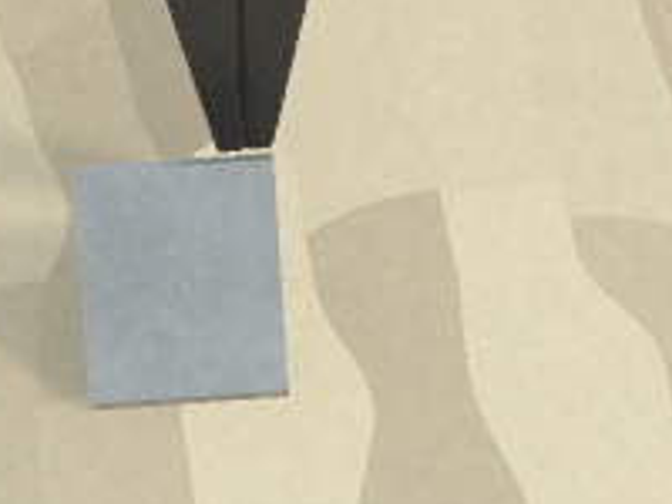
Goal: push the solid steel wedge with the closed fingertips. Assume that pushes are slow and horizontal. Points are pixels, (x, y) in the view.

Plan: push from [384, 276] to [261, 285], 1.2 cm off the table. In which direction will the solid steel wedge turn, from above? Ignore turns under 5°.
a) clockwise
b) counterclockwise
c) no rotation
c
